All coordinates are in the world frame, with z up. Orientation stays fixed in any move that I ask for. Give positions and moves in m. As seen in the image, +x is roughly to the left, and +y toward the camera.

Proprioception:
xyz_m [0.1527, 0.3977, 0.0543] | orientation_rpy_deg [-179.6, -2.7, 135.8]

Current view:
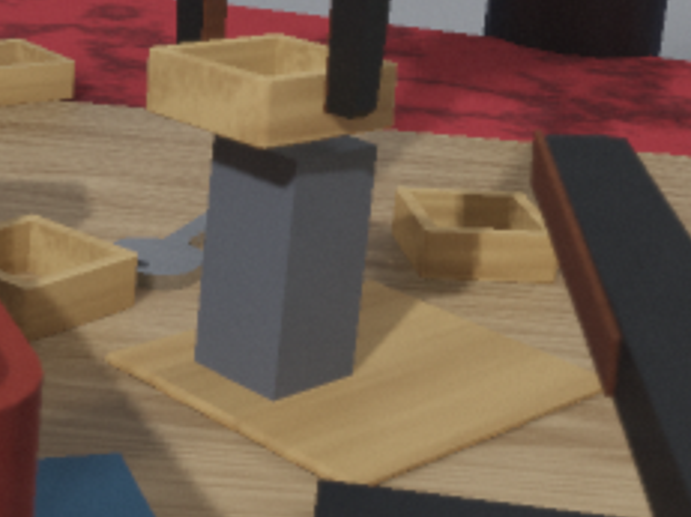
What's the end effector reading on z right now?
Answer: 0.0543 m
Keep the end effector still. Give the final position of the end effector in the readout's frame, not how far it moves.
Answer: [0.1527, 0.3977, 0.0543]
